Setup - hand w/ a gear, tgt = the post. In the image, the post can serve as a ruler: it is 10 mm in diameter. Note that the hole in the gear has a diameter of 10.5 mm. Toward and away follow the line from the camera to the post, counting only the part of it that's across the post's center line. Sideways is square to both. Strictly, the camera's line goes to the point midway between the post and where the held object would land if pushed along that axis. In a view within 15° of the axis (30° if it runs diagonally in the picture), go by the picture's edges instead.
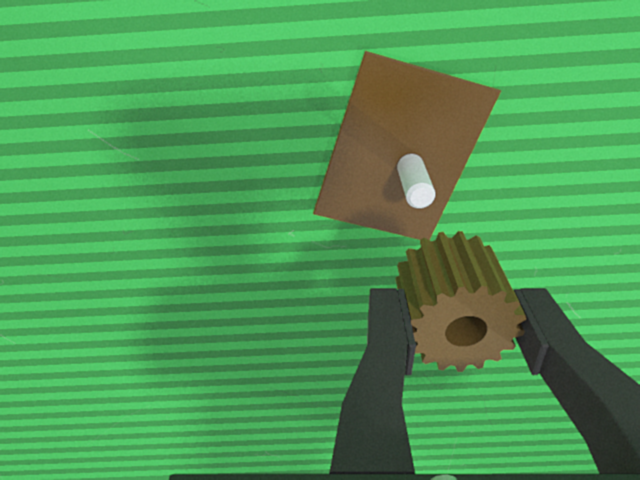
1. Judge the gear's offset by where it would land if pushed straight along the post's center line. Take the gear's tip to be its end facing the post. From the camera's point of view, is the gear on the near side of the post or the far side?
The far side.
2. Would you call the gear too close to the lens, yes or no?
No
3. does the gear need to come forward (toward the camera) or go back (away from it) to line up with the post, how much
forward, 1.4 mm
